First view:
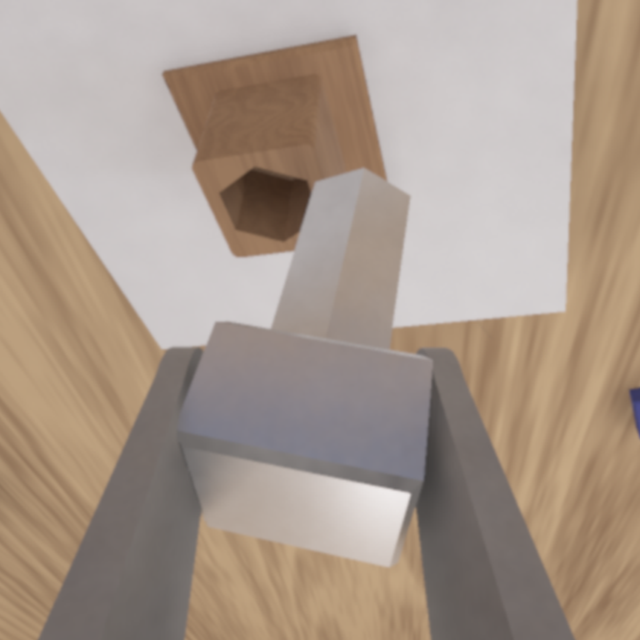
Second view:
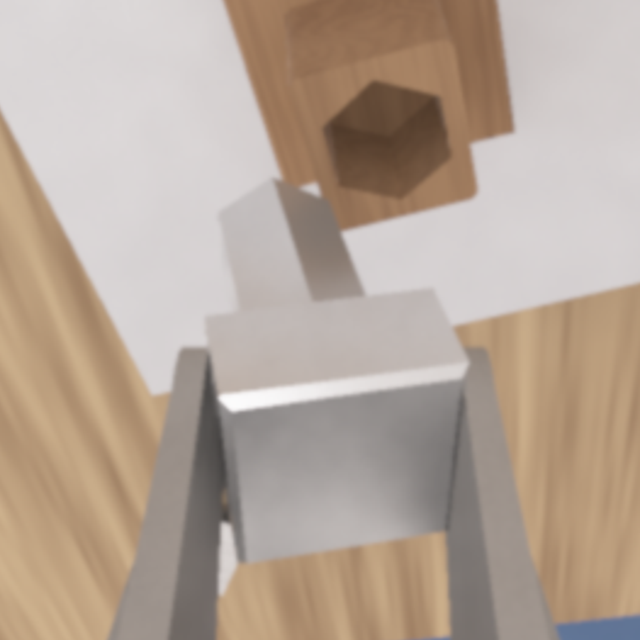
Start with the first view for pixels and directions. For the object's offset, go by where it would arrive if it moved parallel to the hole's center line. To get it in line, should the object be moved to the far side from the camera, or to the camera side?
To the far side from the camera, 9.5 mm.
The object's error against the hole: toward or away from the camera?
Toward
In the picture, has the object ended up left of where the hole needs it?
No
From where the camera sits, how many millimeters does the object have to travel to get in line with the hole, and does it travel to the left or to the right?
15.4 mm, to the left
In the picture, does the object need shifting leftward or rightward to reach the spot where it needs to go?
It needs shifting leftward.
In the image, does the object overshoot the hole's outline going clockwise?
Yes.
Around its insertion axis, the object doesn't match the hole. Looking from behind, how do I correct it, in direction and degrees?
Counter-clockwise by 14°
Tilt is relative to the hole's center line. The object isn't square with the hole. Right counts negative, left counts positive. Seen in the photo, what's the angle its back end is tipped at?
8°
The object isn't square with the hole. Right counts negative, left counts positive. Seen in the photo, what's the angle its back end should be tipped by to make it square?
-8°
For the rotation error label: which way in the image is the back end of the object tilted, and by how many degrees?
Left, 8°
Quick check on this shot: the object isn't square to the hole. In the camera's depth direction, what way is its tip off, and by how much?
Toward the camera, 3°
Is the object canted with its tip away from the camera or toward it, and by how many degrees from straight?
Tip toward the camera, 3°
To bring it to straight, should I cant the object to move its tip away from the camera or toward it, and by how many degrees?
Tip away from the camera, 3°
